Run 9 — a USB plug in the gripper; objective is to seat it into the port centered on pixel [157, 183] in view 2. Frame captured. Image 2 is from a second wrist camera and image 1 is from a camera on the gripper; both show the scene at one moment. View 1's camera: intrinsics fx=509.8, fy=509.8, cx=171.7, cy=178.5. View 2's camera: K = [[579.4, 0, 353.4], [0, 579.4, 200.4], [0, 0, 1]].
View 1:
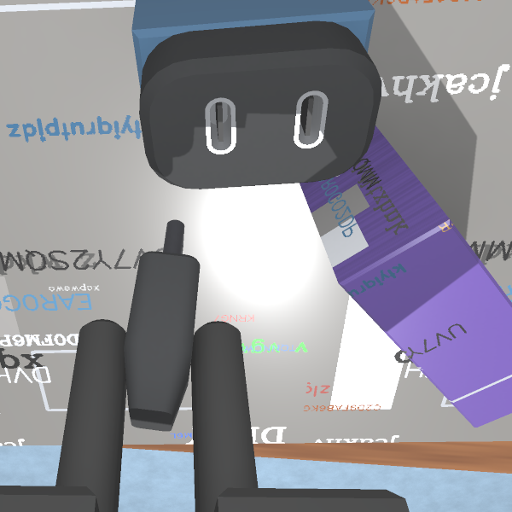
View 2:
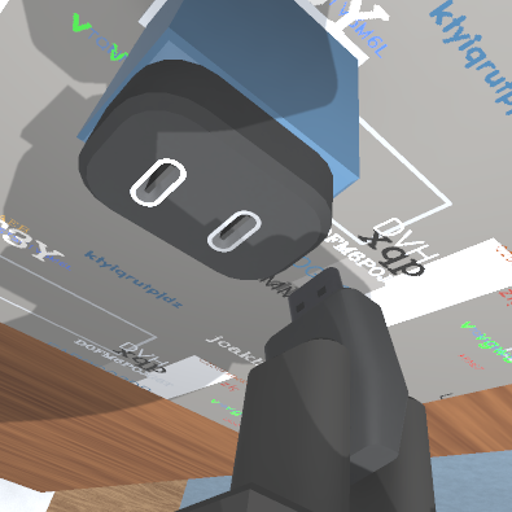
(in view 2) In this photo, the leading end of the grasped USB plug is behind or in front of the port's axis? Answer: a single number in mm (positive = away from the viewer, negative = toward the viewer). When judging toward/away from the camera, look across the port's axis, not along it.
1.1
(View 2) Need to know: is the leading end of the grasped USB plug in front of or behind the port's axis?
Behind
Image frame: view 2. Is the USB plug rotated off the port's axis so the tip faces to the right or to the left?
Left
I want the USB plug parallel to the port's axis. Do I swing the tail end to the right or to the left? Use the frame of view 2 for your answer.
Left
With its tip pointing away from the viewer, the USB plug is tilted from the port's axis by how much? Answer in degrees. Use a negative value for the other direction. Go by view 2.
5.1
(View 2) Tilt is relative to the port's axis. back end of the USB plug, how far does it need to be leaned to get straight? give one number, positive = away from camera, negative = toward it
+5.1°
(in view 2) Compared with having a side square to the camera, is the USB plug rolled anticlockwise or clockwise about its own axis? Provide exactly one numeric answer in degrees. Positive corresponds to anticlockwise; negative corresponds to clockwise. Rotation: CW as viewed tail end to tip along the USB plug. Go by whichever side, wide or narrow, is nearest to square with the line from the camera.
32.6
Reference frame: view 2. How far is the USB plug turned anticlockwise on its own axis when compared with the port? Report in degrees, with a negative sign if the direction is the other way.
-6.5
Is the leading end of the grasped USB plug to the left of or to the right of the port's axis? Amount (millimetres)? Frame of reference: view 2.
Right, 23.2 mm
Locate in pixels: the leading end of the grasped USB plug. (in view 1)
(175, 234)
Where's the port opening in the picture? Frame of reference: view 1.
(310, 120)
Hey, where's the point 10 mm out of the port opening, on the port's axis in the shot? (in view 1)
(325, 163)
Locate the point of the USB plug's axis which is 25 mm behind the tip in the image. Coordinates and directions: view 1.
(151, 418)
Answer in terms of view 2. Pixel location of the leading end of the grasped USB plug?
(313, 284)
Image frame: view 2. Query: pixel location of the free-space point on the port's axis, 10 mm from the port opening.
(137, 233)
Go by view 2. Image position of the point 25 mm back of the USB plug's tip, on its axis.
(353, 467)
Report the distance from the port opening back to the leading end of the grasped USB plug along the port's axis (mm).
11.8 mm
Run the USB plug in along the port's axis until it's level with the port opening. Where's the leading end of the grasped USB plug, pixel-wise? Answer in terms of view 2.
(317, 223)
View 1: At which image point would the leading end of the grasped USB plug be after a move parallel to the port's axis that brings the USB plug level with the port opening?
(175, 181)
